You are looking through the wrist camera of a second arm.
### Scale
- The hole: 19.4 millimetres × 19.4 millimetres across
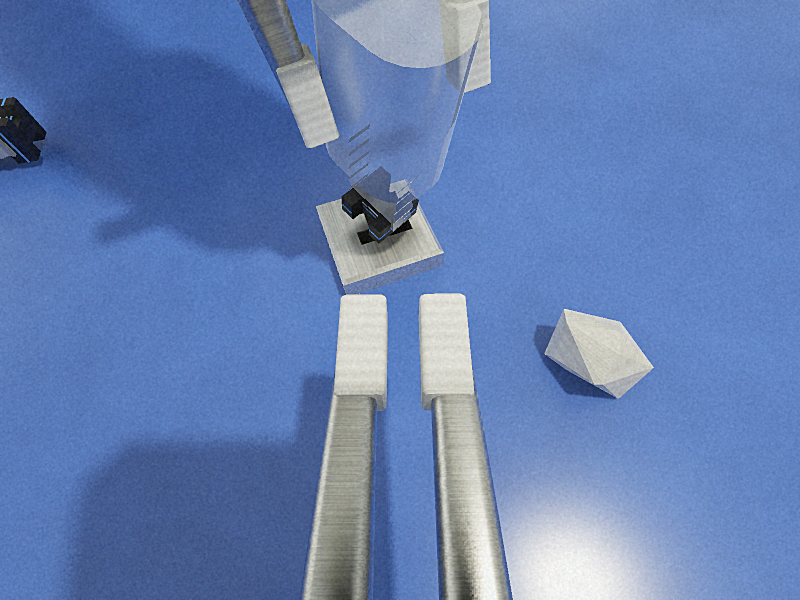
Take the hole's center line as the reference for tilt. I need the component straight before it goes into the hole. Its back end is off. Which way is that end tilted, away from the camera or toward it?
Toward the camera.
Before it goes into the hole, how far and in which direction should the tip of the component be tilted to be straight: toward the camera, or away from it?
10° toward the camera
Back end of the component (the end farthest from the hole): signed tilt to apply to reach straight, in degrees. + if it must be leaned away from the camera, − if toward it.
10°
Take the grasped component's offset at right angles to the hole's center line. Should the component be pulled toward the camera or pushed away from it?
pushed
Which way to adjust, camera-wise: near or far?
Far.
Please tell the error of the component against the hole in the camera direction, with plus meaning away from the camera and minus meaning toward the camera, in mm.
-2 mm
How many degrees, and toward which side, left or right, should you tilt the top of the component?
7 degrees, left
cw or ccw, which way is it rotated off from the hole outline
ccw
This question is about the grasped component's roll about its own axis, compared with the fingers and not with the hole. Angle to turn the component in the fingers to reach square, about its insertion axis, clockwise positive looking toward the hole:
+24°
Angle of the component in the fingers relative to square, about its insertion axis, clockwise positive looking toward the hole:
-24°
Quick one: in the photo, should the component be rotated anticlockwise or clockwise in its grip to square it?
It should be rotated clockwise in its grip.
